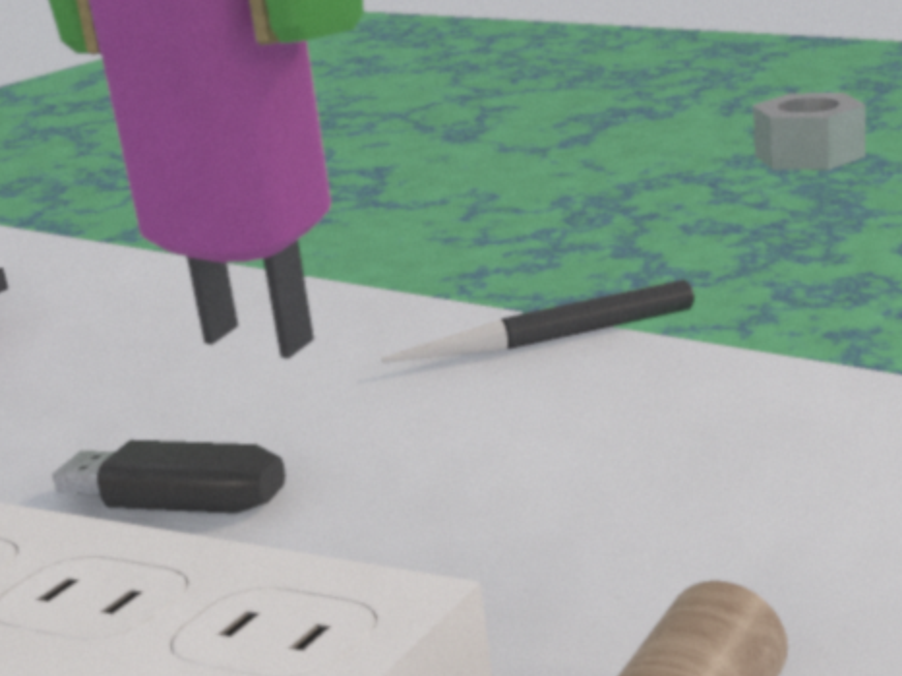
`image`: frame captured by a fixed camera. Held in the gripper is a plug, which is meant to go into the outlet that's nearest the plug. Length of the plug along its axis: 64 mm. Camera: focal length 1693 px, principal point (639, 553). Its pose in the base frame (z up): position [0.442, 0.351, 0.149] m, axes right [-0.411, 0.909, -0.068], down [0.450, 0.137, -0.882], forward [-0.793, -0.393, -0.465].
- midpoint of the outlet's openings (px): (274, 630)
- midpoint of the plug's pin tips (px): (259, 343)
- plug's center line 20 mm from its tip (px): (234, 207)
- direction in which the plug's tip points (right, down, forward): [0.04, 0.83, 0.55]
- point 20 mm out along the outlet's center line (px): (250, 509)
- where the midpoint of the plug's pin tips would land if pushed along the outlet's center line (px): (308, 608)
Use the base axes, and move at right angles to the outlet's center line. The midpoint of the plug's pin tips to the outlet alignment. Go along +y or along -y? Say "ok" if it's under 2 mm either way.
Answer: ok
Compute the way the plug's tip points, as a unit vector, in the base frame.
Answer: [-0.08, -0.07, -0.99]
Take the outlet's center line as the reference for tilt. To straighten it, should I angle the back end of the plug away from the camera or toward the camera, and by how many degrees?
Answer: Away from the camera, 6 degrees
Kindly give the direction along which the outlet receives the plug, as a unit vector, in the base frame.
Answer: [0.00, 0.00, -1.00]
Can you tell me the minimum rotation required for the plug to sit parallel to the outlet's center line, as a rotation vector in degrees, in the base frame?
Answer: [4, -5, 0]
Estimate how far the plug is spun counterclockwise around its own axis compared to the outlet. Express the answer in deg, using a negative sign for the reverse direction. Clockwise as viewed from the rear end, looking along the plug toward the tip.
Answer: 0
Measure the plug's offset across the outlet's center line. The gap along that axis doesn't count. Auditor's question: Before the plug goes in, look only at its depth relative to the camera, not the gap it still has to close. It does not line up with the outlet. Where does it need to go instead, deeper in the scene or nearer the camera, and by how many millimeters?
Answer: Nearer the camera, 5 mm
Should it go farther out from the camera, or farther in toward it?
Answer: Farther in toward the camera, 5 mm.
